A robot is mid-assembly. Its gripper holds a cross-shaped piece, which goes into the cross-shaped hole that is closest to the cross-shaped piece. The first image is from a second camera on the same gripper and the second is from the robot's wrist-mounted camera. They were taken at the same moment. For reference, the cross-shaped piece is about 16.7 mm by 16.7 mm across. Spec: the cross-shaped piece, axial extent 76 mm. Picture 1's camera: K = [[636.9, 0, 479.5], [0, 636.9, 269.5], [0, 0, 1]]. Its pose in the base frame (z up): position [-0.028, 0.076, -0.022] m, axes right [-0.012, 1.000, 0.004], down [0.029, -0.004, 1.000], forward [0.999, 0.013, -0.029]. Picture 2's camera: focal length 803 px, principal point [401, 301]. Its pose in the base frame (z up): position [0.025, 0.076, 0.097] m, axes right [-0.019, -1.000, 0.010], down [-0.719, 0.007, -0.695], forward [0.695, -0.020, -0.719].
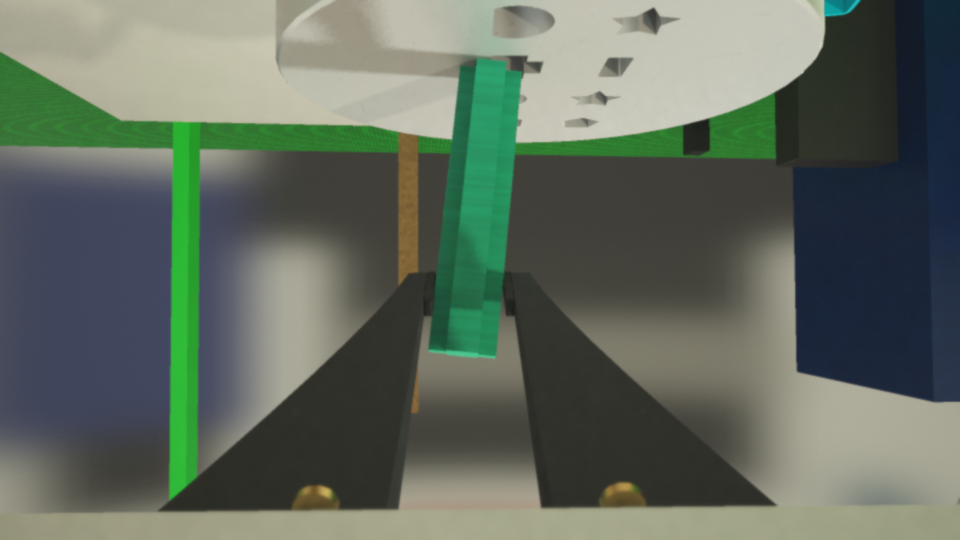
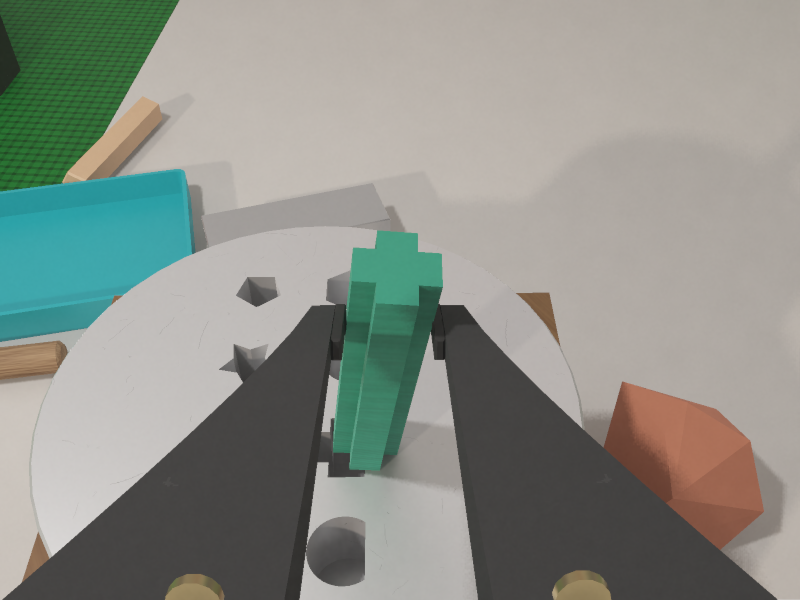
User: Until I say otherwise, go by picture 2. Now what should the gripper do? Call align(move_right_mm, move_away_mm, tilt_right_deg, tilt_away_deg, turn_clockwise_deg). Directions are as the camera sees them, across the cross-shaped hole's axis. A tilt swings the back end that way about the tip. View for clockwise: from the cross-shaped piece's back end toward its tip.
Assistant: align(-4.8, -0.4, -5, 10, 0)
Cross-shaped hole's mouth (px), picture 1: [508, 67]
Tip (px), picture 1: [490, 75]
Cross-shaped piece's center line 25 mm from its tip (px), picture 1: [481, 161]
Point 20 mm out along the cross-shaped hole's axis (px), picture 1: [508, 140]
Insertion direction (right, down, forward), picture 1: [0.00, -1.00, 0.03]
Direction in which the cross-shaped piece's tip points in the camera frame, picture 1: [0.10, -0.98, 0.20]
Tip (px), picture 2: [365, 439]
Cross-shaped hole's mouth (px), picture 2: [347, 446]
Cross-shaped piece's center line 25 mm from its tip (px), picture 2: [373, 395]
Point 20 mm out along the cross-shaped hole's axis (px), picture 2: [344, 400]
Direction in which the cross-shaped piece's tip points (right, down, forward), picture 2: [-0.12, 0.56, 0.82]
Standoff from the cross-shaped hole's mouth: 2.0 mm
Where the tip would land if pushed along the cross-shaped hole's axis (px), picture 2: [365, 444]
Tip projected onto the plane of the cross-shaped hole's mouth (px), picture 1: [490, 68]
